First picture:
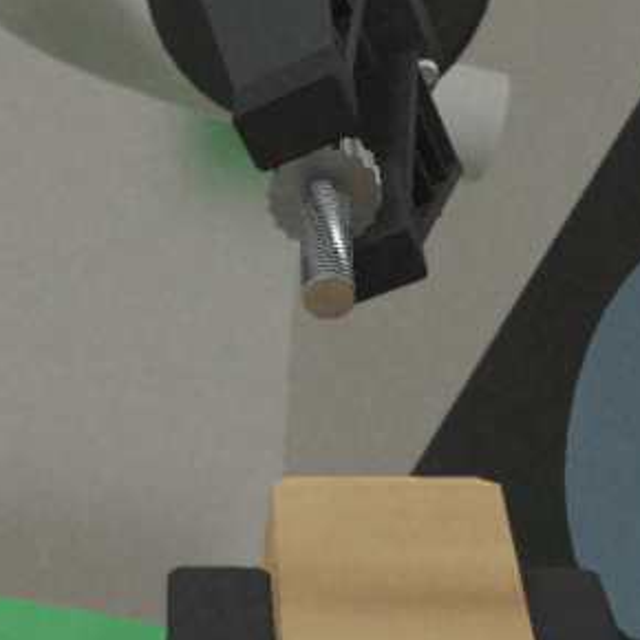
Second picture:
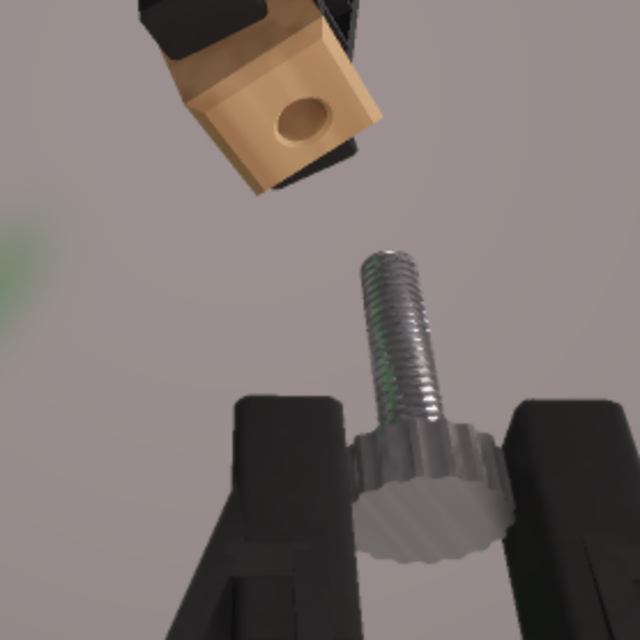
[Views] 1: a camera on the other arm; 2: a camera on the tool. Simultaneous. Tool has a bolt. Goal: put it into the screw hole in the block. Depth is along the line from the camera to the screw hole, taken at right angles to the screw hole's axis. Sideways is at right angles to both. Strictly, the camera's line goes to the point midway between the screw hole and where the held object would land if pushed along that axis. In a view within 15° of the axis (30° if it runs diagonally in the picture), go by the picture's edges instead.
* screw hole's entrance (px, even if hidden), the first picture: x=351, y=514
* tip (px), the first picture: x=328, y=298
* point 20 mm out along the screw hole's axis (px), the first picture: x=331, y=337
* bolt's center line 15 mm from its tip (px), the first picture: x=325, y=227
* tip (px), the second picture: x=388, y=268
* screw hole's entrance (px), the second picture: x=303, y=122
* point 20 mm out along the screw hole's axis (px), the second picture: x=368, y=234
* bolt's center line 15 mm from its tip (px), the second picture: x=407, y=396
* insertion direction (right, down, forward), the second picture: [-0.29, -0.57, 0.77]
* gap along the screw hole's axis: 25.1 mm
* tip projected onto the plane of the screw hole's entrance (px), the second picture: x=303, y=121
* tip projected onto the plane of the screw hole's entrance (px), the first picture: x=352, y=513
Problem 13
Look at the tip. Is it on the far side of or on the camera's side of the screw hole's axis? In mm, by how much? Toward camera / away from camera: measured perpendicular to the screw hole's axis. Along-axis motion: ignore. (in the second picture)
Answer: 0.1 mm to the camera's side
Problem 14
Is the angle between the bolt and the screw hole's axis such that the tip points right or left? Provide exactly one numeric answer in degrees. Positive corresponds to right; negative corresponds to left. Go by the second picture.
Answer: 17
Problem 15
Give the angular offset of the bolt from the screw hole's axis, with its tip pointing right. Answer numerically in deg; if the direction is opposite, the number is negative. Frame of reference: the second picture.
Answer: 17
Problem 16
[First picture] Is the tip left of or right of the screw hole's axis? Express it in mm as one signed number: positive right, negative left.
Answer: 0.1
